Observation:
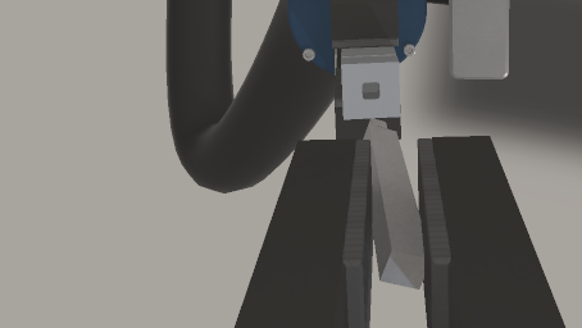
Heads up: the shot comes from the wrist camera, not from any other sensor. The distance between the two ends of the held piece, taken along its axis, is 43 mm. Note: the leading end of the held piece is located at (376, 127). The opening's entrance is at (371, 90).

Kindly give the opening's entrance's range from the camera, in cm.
13.9 cm
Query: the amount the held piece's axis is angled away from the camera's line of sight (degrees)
27
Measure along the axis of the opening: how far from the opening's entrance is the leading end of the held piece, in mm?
15.9 mm
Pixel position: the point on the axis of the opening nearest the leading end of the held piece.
(374, 115)
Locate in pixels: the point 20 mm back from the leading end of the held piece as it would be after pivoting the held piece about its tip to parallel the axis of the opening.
(382, 170)
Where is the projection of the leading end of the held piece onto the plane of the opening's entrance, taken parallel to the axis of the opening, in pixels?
(372, 101)
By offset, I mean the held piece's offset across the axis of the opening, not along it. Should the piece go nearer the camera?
Yes
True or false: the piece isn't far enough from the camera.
False
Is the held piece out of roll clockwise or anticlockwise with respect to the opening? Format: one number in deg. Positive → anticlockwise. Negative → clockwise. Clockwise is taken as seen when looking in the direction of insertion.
-21
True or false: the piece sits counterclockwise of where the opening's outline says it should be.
False.
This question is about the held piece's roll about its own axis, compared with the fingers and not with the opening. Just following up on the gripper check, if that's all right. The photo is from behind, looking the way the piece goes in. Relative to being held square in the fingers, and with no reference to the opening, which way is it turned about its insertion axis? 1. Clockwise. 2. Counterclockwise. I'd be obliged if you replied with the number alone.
1
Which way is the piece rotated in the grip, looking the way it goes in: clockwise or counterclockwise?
clockwise
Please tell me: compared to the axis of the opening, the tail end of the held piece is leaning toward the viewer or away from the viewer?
away
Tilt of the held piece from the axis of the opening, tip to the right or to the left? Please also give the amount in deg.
2° left
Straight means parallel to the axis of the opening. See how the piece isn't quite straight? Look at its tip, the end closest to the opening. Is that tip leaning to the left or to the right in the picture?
Left
